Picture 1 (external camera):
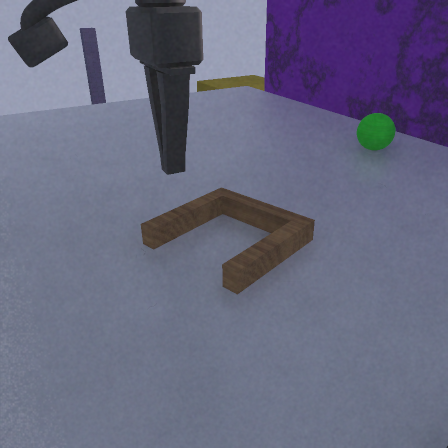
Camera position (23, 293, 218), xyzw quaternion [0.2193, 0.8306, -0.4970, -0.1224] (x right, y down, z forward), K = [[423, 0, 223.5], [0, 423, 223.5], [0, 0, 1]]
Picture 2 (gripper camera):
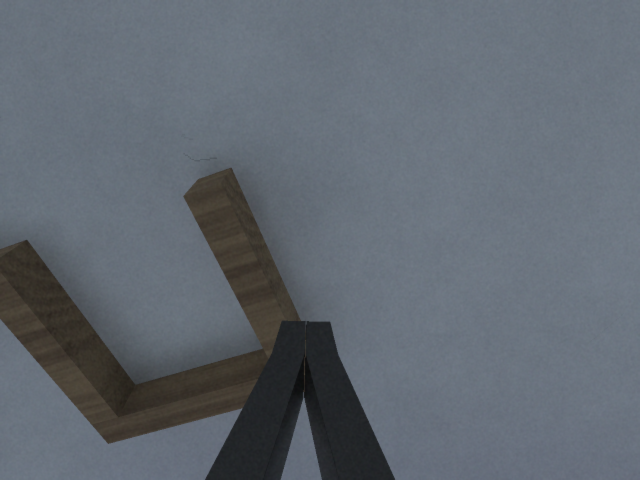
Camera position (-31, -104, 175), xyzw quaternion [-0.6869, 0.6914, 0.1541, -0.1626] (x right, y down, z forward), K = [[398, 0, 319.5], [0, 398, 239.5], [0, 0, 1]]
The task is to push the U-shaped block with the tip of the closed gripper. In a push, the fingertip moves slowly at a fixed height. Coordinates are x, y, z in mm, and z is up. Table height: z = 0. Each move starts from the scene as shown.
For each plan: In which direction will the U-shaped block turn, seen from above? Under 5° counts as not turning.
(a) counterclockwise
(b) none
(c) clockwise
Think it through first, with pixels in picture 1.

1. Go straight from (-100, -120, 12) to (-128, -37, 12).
Center of mass: (237, 226)
Path: (142, 208) to (198, 233)
Looking along the push, its line passes 36 mm right of the center of mass.
Pushing on the right turns it counterclockwise.
Answer: a

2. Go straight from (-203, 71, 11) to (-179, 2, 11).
Center of mass: (237, 226)
Path: (331, 266) to (263, 238)
Looking along the push, its line passes 1 mm left of the center of mass.
That leaves almost no lever to turn it.
Answer: b
